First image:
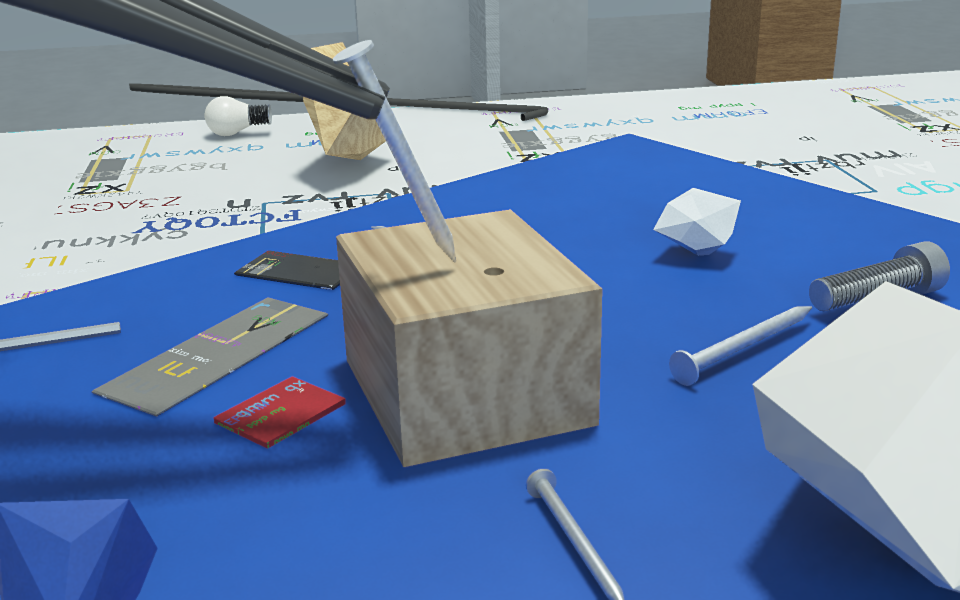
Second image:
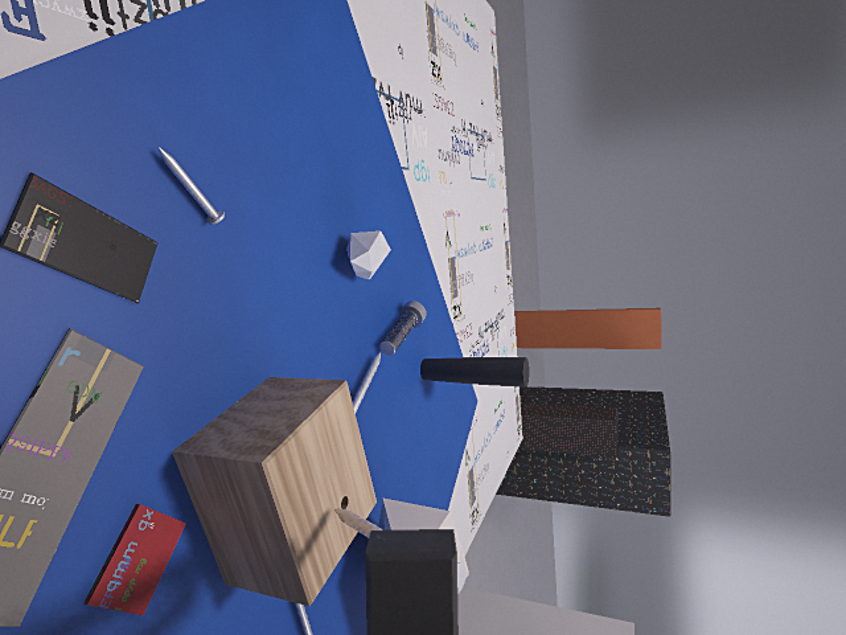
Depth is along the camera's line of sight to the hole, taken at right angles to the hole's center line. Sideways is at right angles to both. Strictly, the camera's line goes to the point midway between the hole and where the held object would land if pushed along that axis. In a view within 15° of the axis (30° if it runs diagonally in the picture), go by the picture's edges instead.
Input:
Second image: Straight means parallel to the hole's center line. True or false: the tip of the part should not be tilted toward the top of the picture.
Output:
True
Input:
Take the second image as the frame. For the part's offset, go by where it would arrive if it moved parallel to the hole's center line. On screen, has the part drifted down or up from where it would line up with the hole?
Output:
Down
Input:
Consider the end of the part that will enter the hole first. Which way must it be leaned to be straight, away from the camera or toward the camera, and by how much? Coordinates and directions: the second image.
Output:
Toward the camera, 18°
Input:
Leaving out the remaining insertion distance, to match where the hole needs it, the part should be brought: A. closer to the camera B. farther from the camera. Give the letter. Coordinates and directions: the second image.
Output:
B
